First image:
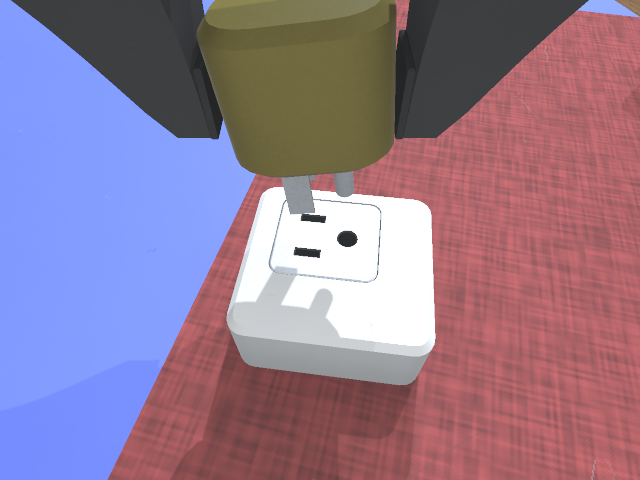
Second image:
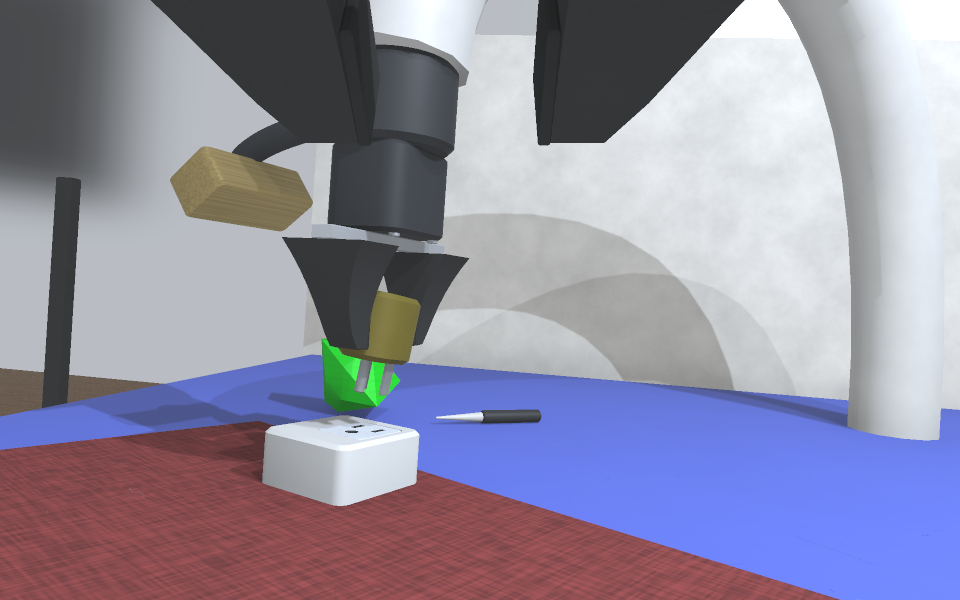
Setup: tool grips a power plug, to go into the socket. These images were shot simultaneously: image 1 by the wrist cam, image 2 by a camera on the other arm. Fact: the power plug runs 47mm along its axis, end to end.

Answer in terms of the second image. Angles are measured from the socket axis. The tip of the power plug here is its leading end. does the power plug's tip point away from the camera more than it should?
no
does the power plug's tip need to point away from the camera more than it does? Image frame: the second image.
yes
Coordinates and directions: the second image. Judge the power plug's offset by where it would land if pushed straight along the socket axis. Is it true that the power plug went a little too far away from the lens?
Yes
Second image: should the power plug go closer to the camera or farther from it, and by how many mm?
closer to the camera, 0.7 mm
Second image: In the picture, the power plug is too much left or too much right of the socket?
Too much right
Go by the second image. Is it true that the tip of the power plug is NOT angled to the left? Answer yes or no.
no
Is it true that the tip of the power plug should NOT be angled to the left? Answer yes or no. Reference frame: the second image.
yes
